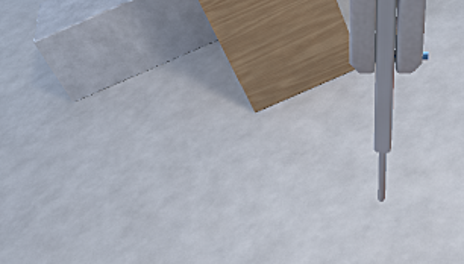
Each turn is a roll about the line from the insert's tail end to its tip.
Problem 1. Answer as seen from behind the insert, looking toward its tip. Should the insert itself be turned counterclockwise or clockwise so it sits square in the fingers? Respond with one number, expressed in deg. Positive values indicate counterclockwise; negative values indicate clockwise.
5.7
